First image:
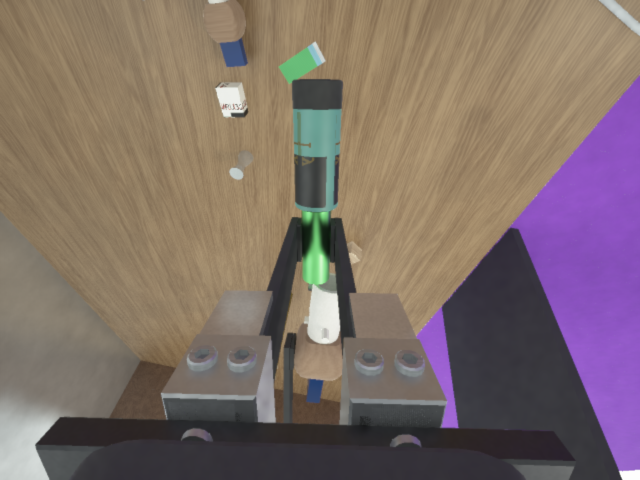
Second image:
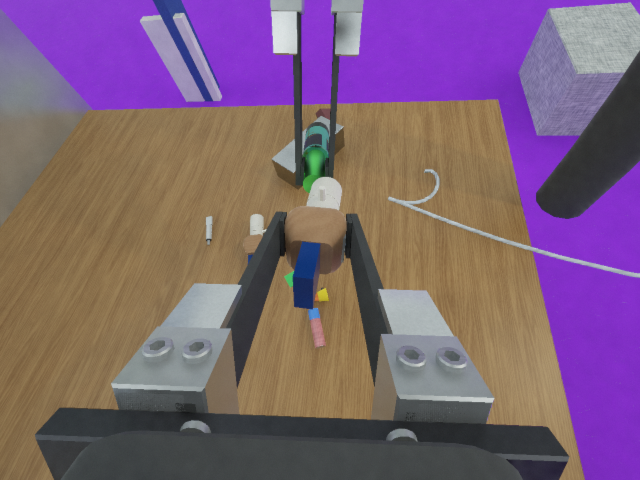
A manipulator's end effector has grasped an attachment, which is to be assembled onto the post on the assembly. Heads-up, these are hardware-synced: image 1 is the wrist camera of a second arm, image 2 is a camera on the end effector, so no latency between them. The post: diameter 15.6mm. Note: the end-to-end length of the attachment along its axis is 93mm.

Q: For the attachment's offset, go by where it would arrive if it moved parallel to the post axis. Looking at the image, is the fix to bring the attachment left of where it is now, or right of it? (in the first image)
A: The fix is to bring it left.

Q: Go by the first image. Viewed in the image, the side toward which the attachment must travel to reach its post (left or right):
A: Left

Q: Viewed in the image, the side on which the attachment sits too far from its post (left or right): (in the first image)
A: Right

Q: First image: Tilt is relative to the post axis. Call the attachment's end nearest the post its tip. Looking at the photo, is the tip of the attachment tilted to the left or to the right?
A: To the right.

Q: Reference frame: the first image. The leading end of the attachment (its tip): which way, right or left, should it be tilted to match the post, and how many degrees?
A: Left, 6°

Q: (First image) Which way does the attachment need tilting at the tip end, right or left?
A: Left

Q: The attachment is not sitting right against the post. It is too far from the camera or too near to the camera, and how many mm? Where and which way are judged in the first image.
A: Too far from the camera, by 1.6 mm.

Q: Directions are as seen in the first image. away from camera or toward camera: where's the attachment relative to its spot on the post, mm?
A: away from camera, 1.6 mm

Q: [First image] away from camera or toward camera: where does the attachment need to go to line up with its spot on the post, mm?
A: toward camera, 1.6 mm
